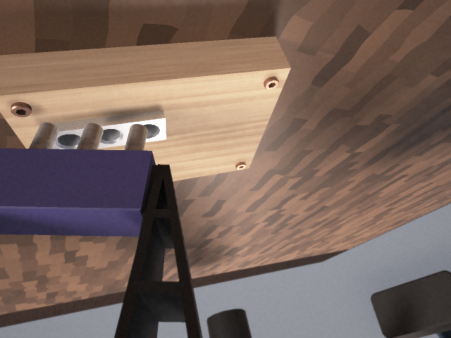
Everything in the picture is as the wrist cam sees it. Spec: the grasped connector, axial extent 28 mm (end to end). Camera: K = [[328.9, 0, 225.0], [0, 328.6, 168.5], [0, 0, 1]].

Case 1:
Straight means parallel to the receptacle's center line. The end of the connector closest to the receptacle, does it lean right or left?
It leans right.
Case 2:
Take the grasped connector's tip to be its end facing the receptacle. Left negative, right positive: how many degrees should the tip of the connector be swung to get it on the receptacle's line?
-18°
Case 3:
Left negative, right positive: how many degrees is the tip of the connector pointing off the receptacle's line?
18°
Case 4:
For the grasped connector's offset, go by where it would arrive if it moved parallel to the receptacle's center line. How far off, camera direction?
15.7 mm too close to the camera.
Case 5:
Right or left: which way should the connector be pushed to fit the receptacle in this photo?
It should be pushed to the right.
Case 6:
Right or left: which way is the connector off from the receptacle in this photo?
It's off to the left.
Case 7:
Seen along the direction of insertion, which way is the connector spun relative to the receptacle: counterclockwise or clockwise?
It's spun counterclockwise.
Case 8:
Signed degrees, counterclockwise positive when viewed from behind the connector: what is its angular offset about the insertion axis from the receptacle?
+7
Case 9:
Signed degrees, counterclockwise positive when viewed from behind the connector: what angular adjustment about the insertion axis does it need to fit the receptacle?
-7
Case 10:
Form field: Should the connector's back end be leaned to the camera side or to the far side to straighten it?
The back end should be leaned 6° to the far side.
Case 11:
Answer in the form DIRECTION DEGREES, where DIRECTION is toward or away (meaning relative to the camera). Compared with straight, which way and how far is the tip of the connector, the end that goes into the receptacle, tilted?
away 6
